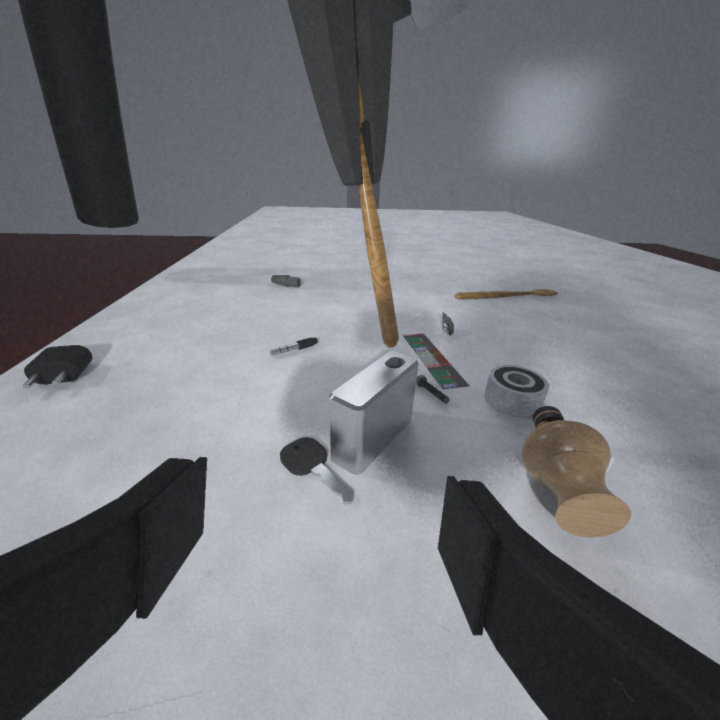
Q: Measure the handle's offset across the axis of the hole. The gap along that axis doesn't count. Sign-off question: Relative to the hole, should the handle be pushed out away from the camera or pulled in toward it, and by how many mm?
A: In toward the camera, 3.3 mm
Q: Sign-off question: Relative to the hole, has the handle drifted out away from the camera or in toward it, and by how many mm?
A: Out away from the camera, 3.3 mm
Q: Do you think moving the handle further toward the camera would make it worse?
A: No
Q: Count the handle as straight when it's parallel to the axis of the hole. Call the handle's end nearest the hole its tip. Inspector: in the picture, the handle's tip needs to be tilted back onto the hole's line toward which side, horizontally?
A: Left
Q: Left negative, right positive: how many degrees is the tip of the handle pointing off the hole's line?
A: 13.5°
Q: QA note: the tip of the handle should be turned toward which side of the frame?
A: Left
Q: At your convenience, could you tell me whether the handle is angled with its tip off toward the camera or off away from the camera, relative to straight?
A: Toward
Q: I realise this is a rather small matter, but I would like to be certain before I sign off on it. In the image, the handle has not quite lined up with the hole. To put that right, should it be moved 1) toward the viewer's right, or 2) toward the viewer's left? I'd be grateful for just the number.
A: 1
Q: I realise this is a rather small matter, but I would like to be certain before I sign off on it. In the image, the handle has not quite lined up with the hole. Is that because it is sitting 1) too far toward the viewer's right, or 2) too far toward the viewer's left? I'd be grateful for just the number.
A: 2
